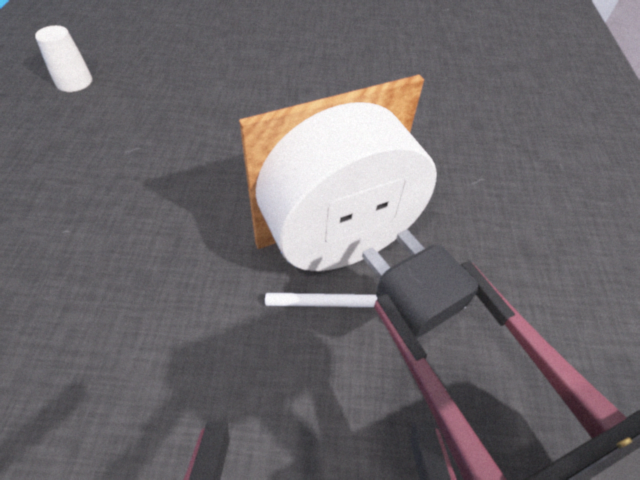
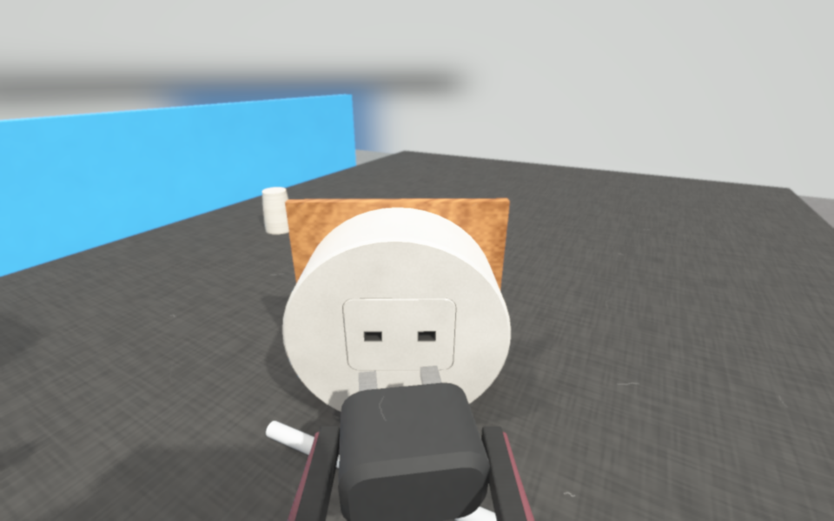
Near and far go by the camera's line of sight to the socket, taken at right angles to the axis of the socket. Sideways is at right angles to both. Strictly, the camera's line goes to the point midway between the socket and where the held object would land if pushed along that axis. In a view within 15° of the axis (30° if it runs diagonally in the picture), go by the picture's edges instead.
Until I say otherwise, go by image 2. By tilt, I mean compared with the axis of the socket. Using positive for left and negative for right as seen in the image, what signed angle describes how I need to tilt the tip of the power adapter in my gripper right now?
-8°

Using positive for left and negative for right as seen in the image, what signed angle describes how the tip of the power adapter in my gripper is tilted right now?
8°

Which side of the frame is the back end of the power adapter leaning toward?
Right
